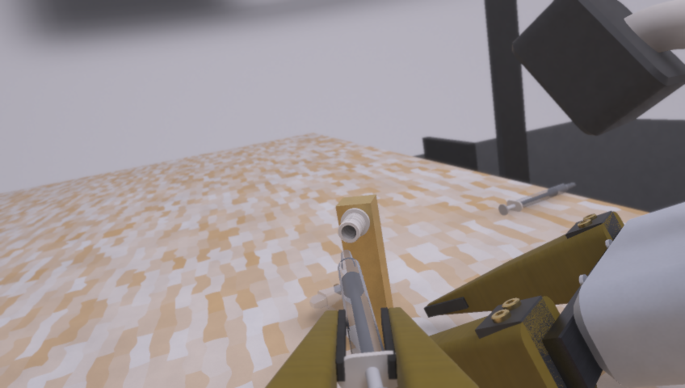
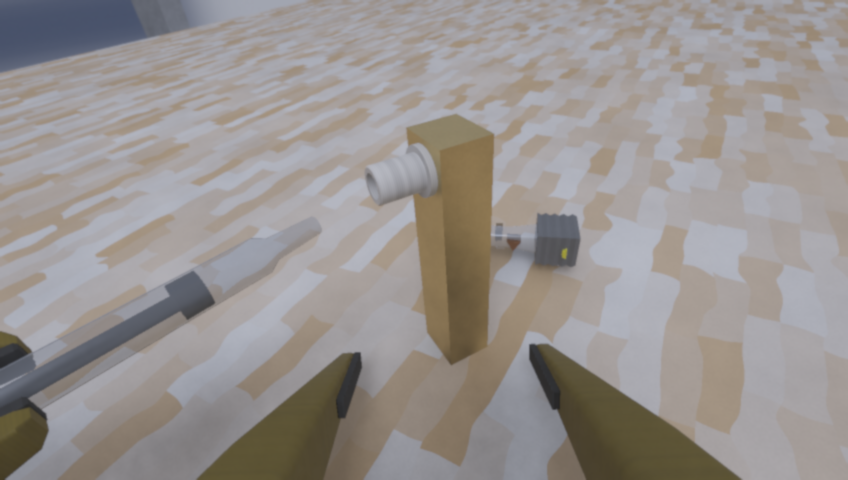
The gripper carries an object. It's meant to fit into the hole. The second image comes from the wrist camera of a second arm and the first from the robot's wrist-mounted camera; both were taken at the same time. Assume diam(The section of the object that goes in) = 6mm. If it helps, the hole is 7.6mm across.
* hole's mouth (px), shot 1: (348, 232)
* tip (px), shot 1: (345, 254)
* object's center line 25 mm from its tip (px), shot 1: (350, 277)
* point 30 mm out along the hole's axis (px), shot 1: (332, 256)
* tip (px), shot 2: (316, 224)
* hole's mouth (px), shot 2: (372, 186)
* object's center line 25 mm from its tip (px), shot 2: (223, 276)
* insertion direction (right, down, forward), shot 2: [0.88, -0.34, 0.34]
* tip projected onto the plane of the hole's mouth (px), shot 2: (377, 203)
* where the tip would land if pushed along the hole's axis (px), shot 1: (354, 240)
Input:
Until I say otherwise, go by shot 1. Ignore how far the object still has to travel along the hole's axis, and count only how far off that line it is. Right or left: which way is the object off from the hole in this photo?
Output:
It's off to the right.
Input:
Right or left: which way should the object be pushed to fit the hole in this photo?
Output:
It should be pushed to the left.
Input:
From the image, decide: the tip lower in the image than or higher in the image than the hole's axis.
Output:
lower
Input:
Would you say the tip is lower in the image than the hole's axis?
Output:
yes
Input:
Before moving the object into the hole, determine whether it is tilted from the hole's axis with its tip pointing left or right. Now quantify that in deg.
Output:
18 degrees left
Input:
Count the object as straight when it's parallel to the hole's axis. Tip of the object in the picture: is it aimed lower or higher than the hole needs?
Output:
lower
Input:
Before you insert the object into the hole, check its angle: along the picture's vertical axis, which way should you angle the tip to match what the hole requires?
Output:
Up
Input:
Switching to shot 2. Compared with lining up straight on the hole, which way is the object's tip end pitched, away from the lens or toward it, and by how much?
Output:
Away from the lens, 16°
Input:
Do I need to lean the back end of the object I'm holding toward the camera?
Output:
No.
